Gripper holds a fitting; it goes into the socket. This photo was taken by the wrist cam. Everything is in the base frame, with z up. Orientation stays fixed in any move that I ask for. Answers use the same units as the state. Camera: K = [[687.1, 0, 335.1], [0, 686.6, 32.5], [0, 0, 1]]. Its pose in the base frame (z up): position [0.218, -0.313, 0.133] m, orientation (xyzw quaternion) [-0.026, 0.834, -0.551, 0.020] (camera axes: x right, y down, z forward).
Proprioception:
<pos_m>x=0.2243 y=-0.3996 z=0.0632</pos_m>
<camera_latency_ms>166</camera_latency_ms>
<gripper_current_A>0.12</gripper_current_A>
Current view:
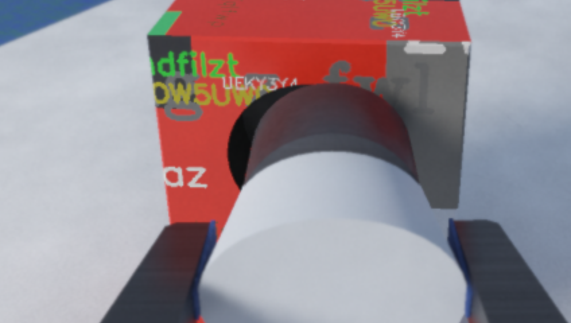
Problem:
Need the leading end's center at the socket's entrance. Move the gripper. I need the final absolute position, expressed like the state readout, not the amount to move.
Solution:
x=0.2288 y=-0.4041 z=0.0579
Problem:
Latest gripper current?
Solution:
0.12 A
